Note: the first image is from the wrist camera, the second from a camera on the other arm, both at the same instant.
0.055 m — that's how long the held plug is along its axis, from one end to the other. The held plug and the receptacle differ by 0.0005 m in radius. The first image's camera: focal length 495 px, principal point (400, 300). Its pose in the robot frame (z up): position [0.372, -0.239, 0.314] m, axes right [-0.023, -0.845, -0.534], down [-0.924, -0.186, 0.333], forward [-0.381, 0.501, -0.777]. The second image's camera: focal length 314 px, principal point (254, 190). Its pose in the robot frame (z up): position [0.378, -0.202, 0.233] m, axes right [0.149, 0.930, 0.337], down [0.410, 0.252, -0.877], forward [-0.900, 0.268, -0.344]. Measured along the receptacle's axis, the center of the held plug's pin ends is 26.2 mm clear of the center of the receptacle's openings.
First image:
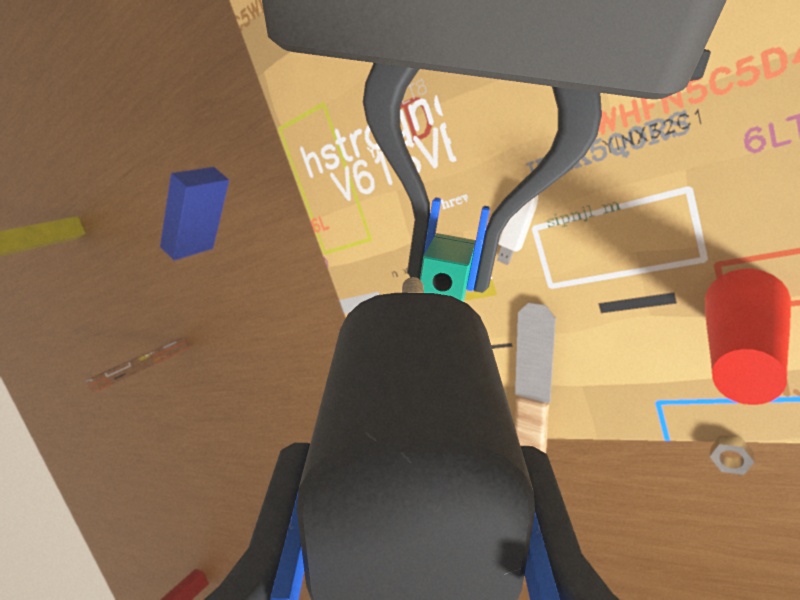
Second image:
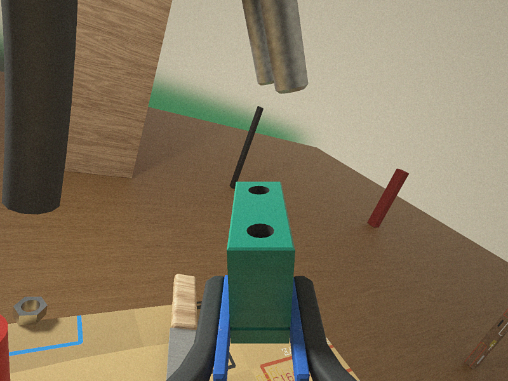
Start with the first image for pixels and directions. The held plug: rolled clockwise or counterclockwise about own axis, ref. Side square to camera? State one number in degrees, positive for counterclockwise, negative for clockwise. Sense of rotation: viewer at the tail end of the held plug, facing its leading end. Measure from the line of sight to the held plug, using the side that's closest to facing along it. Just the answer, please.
-1

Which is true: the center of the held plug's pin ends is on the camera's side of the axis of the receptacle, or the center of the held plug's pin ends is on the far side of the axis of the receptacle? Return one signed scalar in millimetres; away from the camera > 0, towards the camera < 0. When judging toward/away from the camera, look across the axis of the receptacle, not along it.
-7.9

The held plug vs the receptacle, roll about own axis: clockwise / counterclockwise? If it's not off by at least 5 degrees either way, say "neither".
Counterclockwise

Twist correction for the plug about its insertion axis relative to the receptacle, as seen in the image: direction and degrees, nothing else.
clockwise 7°

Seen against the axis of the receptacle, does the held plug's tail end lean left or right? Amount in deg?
Right, 12 degrees

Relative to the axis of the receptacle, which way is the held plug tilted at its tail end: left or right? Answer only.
Right

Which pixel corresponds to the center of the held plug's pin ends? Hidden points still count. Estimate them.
(412, 326)

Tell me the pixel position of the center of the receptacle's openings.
(436, 314)

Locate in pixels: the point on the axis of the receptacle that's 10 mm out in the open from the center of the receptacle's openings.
(430, 331)

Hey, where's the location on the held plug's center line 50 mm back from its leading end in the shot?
(414, 521)

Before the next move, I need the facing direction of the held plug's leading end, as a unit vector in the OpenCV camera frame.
[0.02, -0.43, 0.90]

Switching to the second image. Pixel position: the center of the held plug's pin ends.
(278, 86)

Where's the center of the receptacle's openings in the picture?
(259, 207)

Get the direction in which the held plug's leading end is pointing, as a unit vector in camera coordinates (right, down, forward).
[0.20, 0.90, 0.38]

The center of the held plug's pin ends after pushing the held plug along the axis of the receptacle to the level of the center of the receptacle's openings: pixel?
(274, 228)

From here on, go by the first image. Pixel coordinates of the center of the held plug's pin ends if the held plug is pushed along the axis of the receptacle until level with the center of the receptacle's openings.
(431, 283)

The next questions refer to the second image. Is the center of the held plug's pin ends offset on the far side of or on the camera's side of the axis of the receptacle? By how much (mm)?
Camera's side, 8.5 mm

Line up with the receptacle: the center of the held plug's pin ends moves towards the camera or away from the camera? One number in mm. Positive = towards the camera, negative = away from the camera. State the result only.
-8.5

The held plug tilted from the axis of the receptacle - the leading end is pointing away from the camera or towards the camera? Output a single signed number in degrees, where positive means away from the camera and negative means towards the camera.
-1
